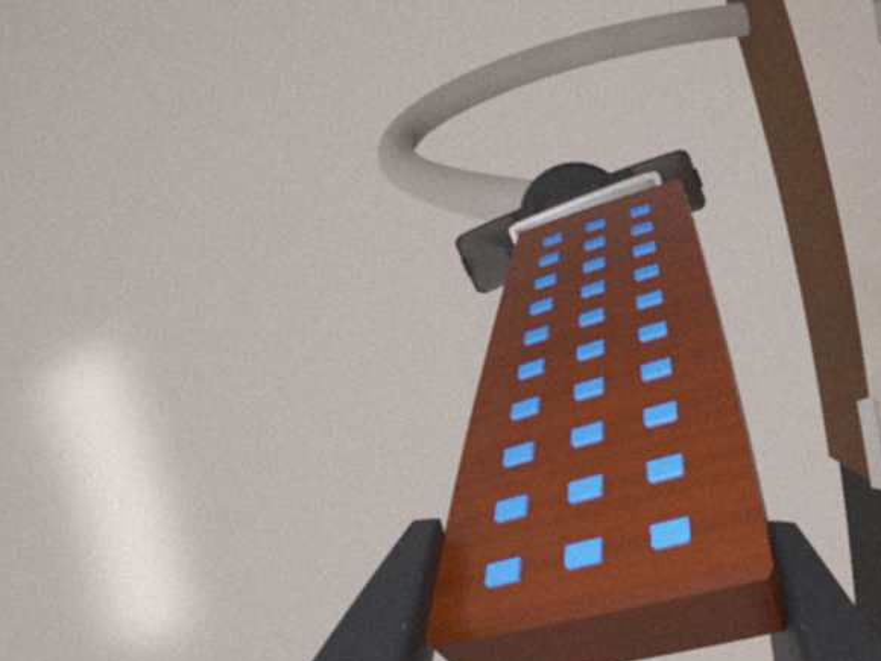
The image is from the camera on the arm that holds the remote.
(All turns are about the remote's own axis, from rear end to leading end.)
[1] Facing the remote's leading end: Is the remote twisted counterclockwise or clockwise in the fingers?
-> Clockwise
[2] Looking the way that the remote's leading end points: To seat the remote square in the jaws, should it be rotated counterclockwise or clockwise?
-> Clockwise
